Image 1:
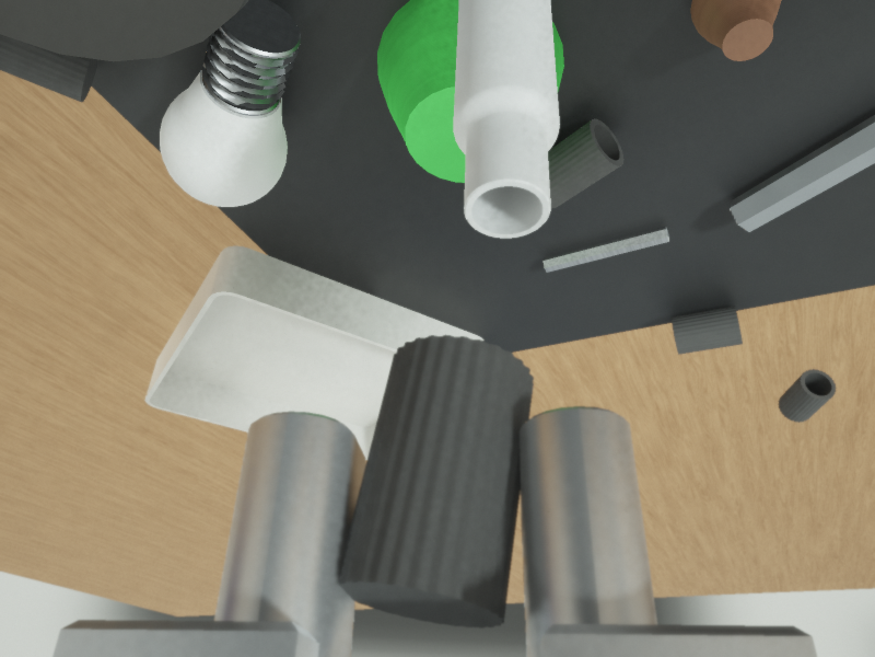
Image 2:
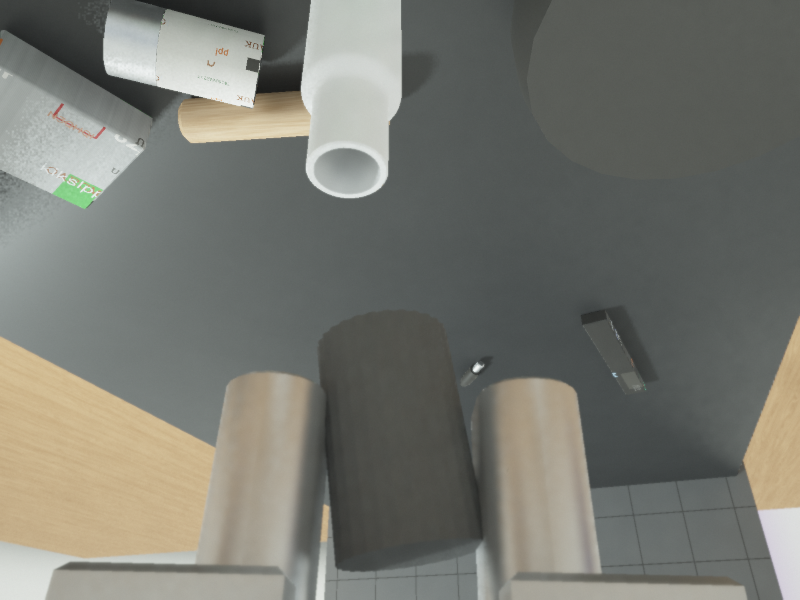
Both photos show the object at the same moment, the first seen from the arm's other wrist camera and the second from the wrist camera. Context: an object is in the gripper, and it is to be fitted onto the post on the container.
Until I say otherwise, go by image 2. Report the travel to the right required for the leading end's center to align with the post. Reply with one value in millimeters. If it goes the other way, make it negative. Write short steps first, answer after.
Leading end at (382, 342), post at (347, 172)
Gap along the axis ≈ 32.4 mm
Pushed straight on, it lands at (384, 183)
Its miss has a component of 37.6 px to the right
Scale that way ≈ 5.59 px/mm
Offset = 37.6 / 5.59 = 6.7 mm
Answer: -6.7
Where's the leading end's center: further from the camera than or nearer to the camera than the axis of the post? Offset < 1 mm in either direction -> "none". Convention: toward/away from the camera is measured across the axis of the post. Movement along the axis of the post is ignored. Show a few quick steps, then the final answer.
Image 2: leading end at (382, 342), post at (347, 172)
Image 1: leading end at (462, 373), post at (507, 211)
Let g be the gap along the axis, d the offset away from image 2's camera, and s the offset to the right in image 2
s ≈ 6.7 mm
In image 2 it looks 25.3 mm out along the axis: 0.74 g + 0.68 d - 0.03 s = 25.3
In image 1 it looks 22.2 mm out along the axis: 0.74 g - 0.67 d - 0.05 s = 22.2
Solving: g = 32.4 mm, d = 2.2 mm
Answer: Further
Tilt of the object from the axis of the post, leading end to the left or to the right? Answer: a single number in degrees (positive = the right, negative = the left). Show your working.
Leading end at (382, 342)
30 mm back along its center line: (411, 546)
If it were straight, that would be at (379, 548)
The difference has a component of 32.0 px to the right
At about 7.69 px/mm, that's 32.0 / 7.69 = 4.2 mm
Its back end leans asin(4.2 / 30) = 8° that way, so its leading end points to the left
Answer: -8
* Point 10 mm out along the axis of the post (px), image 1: (507, 258)
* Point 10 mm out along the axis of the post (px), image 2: (344, 216)
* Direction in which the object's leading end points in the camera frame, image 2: [-0.14, -0.85, 0.51]
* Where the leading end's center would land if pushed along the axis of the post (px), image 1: (467, 200)
